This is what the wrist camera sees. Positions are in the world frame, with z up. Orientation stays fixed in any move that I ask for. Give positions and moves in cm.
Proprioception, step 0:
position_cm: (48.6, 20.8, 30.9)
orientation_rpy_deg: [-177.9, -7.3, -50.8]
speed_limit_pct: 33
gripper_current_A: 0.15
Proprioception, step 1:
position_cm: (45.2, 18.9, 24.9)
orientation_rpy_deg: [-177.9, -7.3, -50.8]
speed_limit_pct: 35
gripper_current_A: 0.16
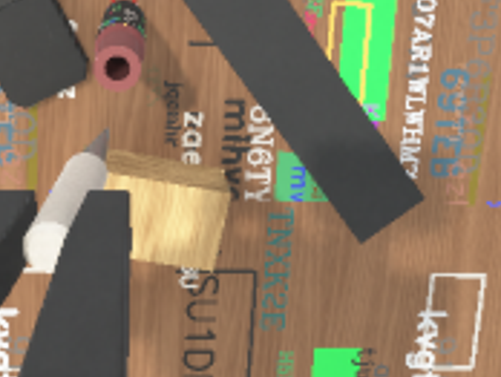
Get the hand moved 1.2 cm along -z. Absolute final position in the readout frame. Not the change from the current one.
(45.2, 18.9, 23.7)
